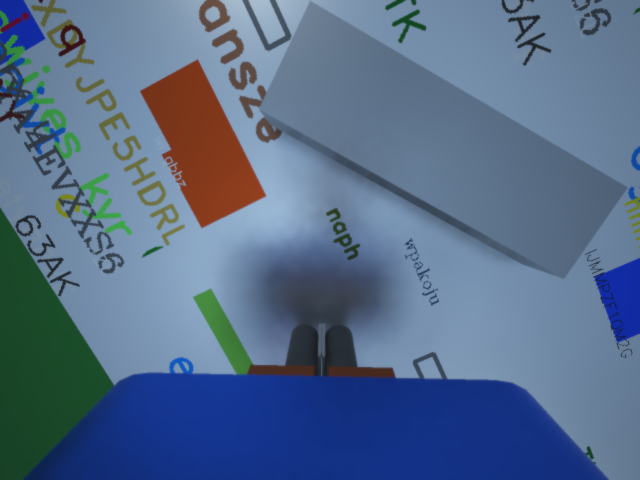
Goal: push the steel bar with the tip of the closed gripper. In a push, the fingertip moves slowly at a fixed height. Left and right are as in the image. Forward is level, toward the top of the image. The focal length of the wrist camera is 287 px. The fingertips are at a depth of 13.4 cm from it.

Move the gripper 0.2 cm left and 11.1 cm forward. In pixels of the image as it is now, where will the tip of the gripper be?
(317, 81)

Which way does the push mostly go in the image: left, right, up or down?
up

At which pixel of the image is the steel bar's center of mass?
(433, 153)

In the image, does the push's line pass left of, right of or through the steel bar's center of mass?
Left of it

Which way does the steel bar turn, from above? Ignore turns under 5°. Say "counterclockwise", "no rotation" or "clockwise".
clockwise

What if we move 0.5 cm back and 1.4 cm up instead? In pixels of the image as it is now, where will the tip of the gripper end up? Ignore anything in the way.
(321, 363)
